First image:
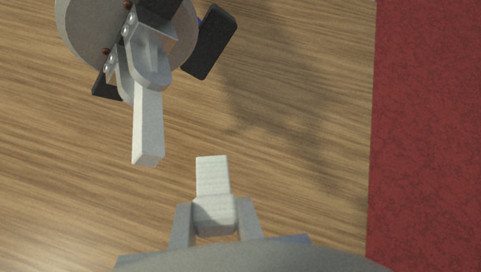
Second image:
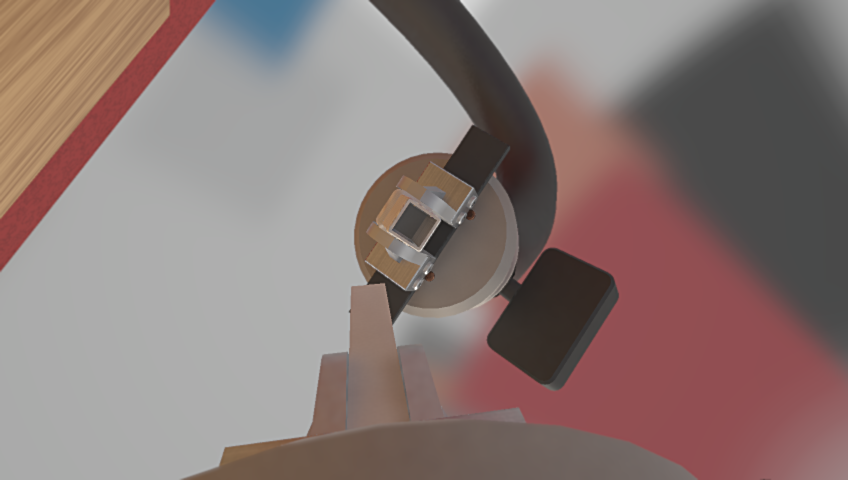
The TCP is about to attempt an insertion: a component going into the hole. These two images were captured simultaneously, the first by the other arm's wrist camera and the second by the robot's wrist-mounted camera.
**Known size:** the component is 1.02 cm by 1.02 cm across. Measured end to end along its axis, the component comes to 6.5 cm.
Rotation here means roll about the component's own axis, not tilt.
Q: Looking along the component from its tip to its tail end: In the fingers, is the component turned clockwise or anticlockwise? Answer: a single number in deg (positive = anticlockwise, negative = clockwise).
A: 0
